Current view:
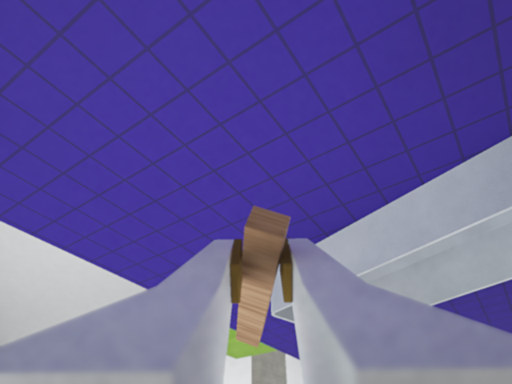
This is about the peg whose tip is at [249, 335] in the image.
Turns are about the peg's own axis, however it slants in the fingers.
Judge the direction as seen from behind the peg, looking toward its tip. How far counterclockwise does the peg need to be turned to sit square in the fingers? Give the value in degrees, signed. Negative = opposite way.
19
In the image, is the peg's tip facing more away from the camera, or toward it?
away
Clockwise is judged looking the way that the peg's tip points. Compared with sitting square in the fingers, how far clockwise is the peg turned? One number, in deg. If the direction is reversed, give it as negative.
19
